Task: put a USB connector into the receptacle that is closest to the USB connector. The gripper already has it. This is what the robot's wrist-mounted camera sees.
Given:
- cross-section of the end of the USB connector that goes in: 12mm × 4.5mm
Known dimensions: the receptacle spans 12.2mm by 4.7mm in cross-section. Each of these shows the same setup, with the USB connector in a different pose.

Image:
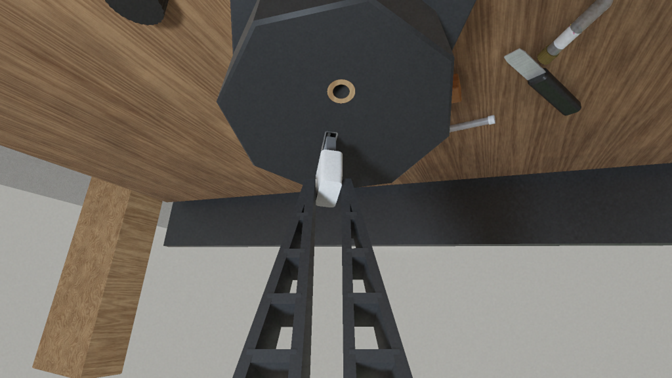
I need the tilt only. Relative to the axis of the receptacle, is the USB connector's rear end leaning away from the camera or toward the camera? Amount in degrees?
0°
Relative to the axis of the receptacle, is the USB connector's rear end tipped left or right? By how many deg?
0°
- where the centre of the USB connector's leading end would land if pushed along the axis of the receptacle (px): [329, 142]
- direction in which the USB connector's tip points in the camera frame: [0.01, -0.78, 0.63]

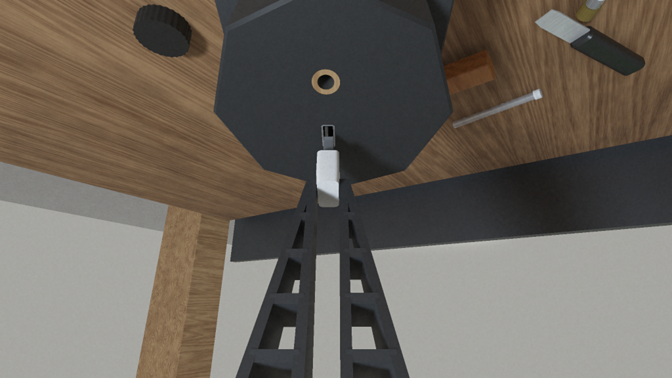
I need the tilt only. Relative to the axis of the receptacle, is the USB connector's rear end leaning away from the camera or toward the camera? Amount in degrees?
away, 1°
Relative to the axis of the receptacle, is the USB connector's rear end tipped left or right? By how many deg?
right, 2°
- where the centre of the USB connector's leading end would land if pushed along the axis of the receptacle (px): [329, 141]
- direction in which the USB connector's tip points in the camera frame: [0.01, -0.78, 0.63]

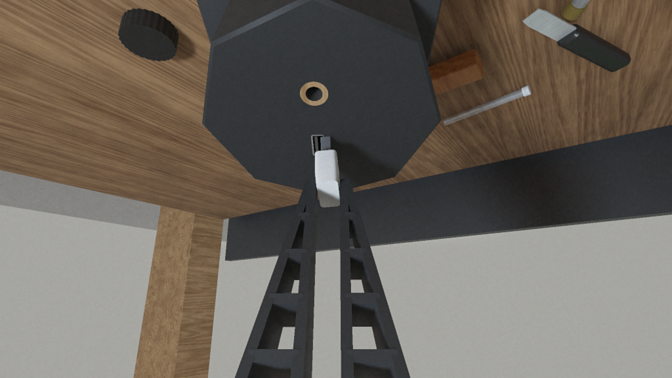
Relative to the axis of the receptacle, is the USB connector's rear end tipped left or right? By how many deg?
right, 3°
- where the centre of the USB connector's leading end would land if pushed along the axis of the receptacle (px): [326, 145]
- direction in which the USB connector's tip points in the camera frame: [-0.04, -0.78, 0.63]

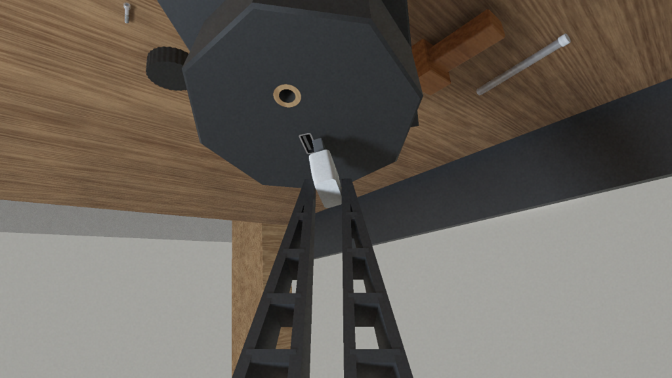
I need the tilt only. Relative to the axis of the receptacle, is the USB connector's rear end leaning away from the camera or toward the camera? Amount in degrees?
toward, 4°
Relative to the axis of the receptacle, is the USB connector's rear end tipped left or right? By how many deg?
right, 9°
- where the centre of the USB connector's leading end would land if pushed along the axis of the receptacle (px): [320, 142]
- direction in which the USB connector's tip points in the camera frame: [-0.16, -0.74, 0.65]
